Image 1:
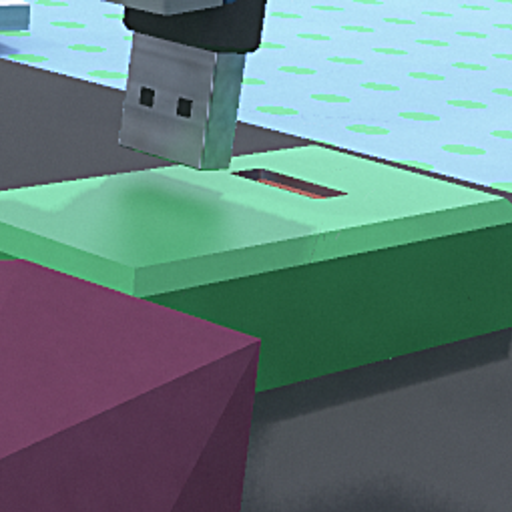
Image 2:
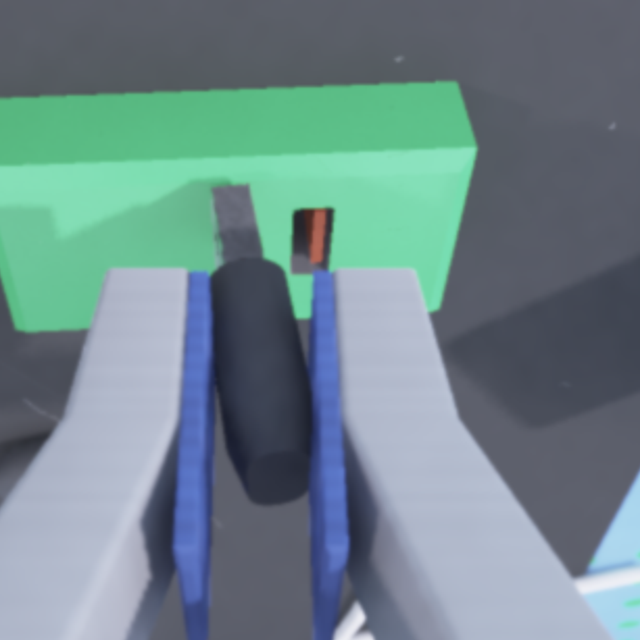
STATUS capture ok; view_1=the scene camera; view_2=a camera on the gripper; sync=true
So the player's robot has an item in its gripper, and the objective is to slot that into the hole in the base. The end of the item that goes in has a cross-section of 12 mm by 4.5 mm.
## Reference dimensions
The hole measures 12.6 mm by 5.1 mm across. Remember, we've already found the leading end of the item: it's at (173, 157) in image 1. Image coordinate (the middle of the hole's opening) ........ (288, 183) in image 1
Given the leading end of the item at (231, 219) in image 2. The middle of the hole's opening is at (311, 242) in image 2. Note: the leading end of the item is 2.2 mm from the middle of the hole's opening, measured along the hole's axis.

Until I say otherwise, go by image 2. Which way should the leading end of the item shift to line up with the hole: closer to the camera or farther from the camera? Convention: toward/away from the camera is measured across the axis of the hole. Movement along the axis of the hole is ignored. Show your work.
Image 2: tip at (231, 219), hole at (311, 242)
Image 1: tip at (173, 157), hole at (288, 183)
Let g be the gap along the axis, d the offset away from image 2's camera, and s the offset to the right in image 2
s ≈ -9.3 mm
In image 2 it looks -3.9 mm out along the axis: 0.76 g + 0.65 d + 0.03 s = -3.9
In image 1 it looks 1.5 mm out along the axis: 0.97 g - 0.13 d + 0.18 s = 1.5
Solving: g = 2.2 mm, d = -8.1 mm
=> Farther

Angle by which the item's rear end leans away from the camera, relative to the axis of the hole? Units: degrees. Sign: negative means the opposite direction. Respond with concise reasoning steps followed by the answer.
If it were straight, the item would be seen about 48° from end-on
It's seen about 48° from end-on
Its rear end leans 48 - 48 = 0°
=> 0
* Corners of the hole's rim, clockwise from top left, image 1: (227, 172), (260, 167), (350, 194), (317, 199)
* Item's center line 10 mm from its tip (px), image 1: (186, 59)
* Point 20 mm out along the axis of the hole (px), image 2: (330, 378)
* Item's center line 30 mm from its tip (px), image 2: (272, 446)
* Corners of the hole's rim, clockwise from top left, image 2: (292, 208), (335, 206), (329, 274), (289, 275)
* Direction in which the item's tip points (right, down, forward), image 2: [-0.15, -0.75, 0.64]
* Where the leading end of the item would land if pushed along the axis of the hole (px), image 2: (230, 205)
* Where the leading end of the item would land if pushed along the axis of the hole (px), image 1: (171, 178)
